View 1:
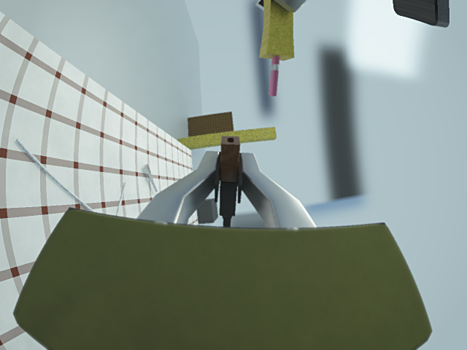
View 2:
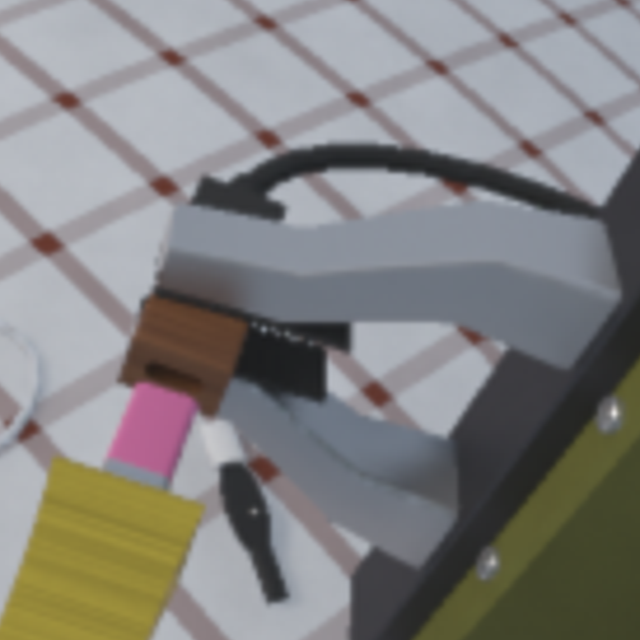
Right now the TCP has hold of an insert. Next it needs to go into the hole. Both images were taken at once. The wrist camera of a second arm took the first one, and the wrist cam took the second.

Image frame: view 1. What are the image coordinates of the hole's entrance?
(230, 139)
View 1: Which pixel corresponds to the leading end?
(272, 95)
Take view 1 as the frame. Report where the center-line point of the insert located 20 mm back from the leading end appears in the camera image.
(276, 52)
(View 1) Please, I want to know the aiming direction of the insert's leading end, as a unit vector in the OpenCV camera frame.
[-0.05, 0.89, 0.46]
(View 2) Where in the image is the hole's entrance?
(173, 378)
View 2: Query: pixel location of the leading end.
(166, 397)
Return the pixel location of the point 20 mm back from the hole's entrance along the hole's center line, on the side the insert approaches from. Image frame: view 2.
(132, 488)
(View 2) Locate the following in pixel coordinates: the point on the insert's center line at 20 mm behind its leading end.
(112, 536)
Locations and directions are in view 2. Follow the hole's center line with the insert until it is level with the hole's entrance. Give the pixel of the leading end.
(212, 275)
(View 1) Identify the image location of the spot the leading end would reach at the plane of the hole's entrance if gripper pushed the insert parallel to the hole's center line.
(267, 142)
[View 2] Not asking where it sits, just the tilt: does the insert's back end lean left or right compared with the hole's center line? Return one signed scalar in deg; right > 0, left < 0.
-0.3
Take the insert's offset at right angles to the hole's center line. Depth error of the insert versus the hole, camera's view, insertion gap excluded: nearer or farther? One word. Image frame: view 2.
nearer
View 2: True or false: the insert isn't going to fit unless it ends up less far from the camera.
False
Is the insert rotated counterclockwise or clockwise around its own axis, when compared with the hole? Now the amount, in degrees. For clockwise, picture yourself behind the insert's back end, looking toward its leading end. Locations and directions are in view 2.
3.5° counterclockwise
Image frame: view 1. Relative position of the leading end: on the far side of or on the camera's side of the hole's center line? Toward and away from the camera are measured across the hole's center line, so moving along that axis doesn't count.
far side
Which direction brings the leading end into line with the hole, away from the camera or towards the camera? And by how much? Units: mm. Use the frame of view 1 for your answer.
2.0 mm towards
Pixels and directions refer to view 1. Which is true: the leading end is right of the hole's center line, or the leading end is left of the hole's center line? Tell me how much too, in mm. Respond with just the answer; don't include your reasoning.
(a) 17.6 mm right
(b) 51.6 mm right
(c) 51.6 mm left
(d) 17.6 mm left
a
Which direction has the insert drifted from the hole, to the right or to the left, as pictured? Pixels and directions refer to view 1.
It has drifted to the right.
